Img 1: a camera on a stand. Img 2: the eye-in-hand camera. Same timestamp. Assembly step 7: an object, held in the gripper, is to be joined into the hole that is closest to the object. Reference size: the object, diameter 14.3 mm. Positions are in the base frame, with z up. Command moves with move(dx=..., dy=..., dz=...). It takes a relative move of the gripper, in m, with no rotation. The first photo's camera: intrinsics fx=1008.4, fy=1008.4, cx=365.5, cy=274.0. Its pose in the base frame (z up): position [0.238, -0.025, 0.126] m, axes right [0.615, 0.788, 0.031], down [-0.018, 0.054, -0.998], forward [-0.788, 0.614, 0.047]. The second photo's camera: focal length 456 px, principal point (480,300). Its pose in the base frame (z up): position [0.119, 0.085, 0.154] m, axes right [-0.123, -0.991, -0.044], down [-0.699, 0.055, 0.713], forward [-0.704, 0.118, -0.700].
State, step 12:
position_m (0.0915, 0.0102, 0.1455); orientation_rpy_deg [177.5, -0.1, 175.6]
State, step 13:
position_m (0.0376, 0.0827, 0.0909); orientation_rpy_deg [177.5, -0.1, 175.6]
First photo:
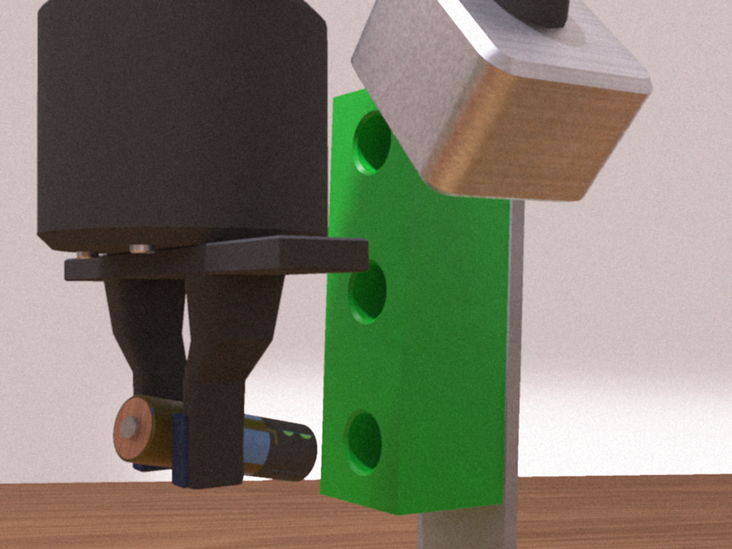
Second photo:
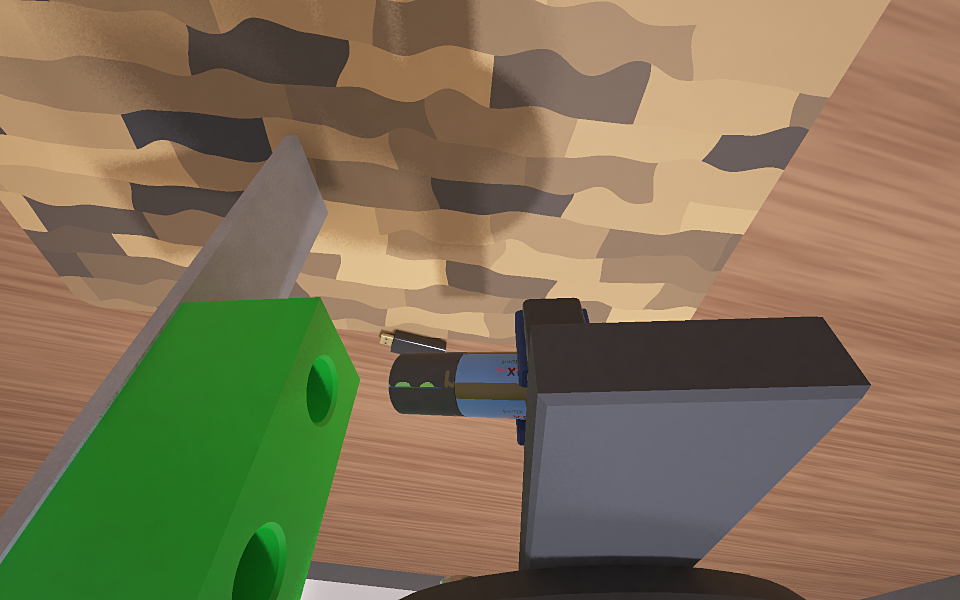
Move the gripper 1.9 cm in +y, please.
move(dx=0.0000, dy=0.0190, dz=0.0000)
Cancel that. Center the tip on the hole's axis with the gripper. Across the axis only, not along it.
move(dx=-0.0001, dy=0.0000, dz=0.0016)
